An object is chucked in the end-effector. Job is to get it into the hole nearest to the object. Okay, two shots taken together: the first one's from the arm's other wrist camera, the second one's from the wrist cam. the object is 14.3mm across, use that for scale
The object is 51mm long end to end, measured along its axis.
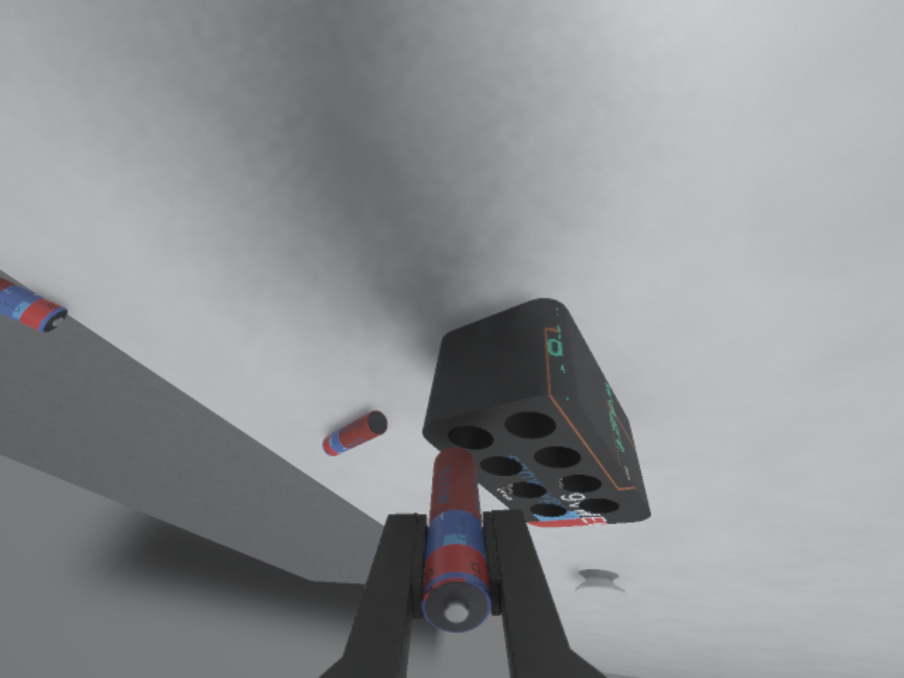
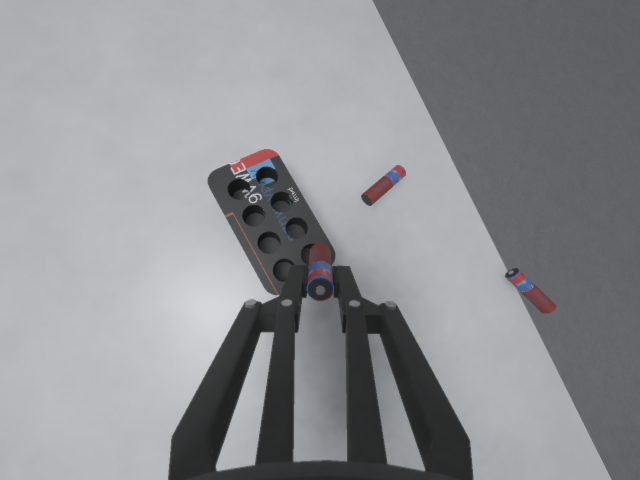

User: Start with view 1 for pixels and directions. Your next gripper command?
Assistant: Tilt the object's tail end 5° to the left and 32° further from the camera, pivoting on its tip. Move the object 4.4 mm to the right. Then slide it straight in.
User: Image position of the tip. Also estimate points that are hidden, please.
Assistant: (454, 465)
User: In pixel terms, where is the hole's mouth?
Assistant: (470, 438)
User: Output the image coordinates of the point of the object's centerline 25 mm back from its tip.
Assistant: (455, 519)
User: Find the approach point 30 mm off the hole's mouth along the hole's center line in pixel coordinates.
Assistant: (461, 528)
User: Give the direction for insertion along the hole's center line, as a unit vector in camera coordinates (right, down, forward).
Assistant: [0.13, -0.71, 0.69]
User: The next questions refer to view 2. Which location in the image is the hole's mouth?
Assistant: (312, 254)
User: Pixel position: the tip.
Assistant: (320, 252)
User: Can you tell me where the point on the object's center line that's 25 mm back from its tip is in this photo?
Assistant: (320, 268)
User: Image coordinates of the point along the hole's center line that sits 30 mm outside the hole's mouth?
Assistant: (318, 247)
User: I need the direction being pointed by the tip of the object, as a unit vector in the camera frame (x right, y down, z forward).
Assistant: [0.00, -0.33, 0.94]
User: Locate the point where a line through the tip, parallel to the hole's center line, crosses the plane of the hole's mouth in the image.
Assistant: (317, 254)
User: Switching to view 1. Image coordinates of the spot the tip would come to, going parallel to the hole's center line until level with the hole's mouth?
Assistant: (458, 437)
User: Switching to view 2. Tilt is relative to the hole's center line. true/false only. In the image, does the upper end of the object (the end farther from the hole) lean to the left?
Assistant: true
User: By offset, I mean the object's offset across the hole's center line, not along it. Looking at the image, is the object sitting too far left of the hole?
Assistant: No
